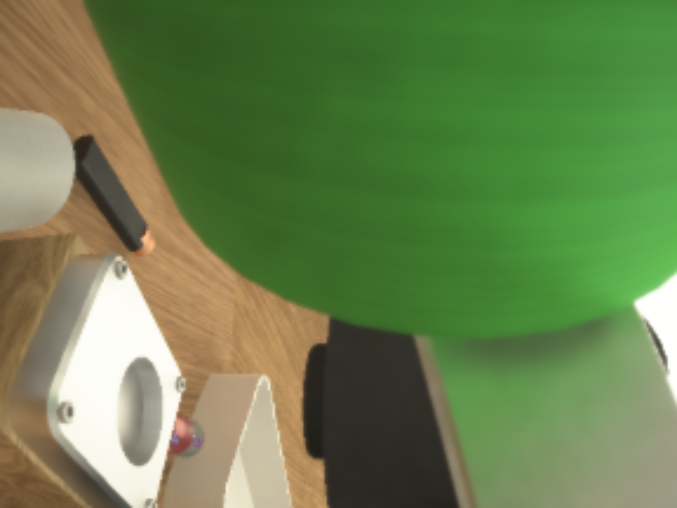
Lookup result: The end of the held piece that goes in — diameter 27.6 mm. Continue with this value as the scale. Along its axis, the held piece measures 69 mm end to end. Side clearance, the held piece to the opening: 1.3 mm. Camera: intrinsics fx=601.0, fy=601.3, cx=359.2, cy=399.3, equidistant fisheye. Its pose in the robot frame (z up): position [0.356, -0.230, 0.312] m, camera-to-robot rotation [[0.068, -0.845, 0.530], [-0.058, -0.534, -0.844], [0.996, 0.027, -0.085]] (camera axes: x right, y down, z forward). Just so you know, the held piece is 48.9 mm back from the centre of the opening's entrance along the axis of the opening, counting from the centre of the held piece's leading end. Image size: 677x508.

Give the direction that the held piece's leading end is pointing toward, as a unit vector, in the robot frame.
[0.00, 0.00, -1.00]

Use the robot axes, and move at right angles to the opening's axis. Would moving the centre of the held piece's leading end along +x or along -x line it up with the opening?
+x

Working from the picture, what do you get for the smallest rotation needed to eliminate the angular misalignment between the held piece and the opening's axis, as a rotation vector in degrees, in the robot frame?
[0, 0, 0]

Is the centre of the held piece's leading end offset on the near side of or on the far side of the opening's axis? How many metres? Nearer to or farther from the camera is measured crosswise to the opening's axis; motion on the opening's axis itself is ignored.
near side, 0.0102 m

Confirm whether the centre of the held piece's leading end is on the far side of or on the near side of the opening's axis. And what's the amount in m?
near side, 0.0102 m

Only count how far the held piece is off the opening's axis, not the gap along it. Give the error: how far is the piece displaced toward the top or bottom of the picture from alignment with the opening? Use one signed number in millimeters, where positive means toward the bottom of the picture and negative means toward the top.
-3.9 mm

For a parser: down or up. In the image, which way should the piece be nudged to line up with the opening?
down

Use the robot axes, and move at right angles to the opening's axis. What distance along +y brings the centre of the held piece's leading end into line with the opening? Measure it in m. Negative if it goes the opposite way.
-0.0108

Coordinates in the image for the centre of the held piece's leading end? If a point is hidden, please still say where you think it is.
(312,401)

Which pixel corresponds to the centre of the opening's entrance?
(141,411)

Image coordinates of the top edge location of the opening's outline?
(143,356)

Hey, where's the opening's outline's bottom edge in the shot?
(140,466)

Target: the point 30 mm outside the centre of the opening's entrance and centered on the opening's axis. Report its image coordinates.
(246,415)

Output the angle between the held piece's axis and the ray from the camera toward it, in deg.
81°

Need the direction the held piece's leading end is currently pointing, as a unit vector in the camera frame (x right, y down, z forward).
[-1.00, -0.03, 0.09]

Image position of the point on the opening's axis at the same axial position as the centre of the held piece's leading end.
(318,417)

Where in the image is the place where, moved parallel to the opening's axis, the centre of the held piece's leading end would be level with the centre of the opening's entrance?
(125,396)

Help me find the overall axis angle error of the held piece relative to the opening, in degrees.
0°
